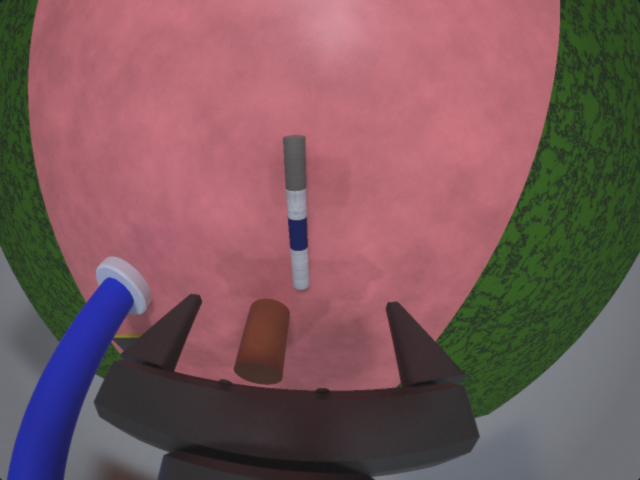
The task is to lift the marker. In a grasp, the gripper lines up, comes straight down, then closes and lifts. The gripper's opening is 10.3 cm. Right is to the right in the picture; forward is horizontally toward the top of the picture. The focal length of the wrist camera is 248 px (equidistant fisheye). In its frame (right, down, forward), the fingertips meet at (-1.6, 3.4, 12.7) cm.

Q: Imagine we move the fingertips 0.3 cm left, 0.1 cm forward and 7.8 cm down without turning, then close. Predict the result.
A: The fingers miss it, and close on air.

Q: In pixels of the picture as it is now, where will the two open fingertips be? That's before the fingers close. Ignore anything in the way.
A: (233, 228) and (362, 231)

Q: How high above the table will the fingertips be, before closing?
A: 2.3 cm
